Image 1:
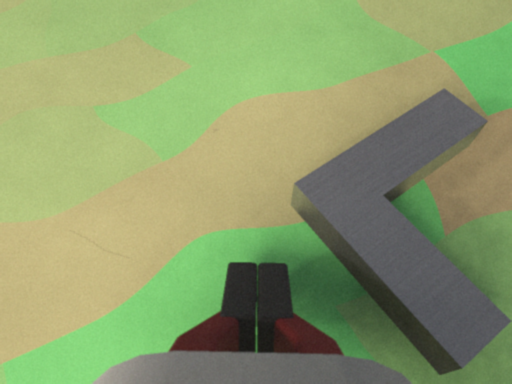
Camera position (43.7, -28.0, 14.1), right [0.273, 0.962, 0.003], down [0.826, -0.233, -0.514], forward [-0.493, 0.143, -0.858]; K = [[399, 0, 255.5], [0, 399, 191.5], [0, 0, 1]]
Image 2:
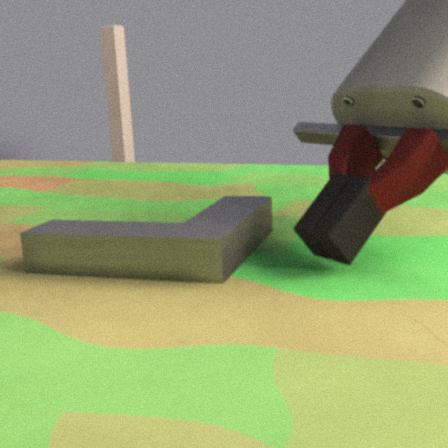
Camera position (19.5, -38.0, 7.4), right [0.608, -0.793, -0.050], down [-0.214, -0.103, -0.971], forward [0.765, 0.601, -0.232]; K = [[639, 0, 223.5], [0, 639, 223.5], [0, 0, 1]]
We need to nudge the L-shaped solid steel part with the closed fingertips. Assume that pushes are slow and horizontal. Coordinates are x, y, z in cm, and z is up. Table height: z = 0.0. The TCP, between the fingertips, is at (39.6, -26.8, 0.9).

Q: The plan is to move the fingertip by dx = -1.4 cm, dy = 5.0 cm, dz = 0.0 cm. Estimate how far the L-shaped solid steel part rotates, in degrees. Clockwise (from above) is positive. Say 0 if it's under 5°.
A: 0
